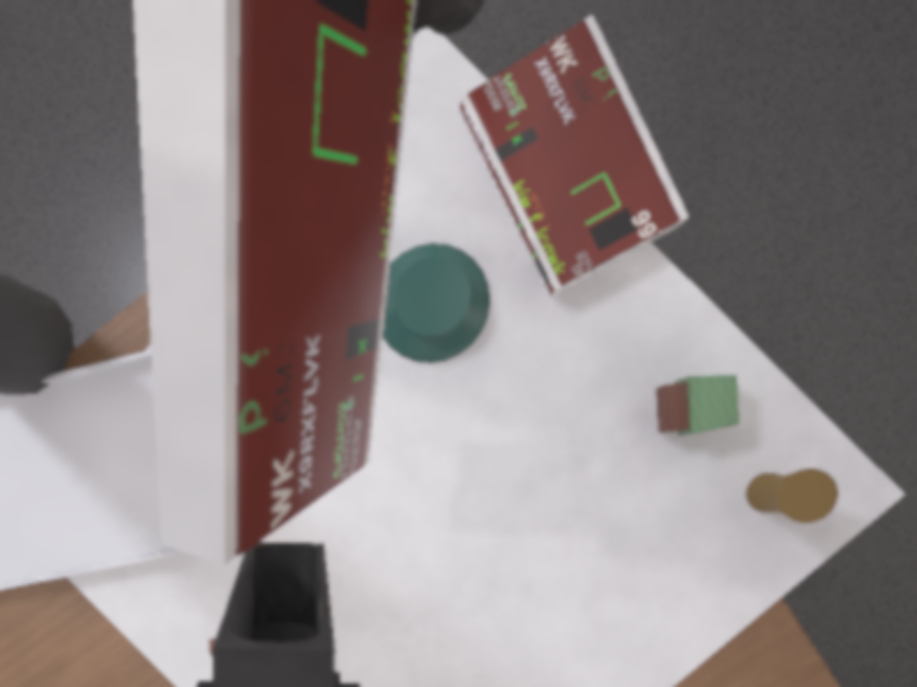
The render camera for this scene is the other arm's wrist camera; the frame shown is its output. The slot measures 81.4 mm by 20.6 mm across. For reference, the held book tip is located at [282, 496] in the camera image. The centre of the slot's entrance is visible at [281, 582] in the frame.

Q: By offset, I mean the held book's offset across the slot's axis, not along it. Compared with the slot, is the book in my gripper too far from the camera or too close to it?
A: It's too far from the camera.
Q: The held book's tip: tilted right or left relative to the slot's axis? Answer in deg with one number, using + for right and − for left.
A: -2
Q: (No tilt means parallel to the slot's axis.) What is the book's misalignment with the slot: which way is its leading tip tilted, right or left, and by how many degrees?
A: Left, 2 degrees
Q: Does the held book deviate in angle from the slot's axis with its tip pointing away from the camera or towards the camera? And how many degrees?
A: away, 12°
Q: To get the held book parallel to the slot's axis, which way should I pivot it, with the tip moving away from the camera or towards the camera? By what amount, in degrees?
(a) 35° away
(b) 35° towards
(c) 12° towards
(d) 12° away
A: c
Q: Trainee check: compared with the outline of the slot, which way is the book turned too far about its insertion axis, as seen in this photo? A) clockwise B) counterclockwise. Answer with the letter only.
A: A
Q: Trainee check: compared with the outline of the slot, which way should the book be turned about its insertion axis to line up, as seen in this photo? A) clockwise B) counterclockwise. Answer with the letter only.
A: B
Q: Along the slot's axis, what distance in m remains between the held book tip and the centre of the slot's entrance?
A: 0.022 m
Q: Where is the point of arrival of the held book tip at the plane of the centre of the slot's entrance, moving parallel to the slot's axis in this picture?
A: [281, 576]
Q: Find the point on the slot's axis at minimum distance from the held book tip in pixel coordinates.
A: [282, 499]
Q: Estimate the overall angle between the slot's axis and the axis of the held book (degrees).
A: 12°
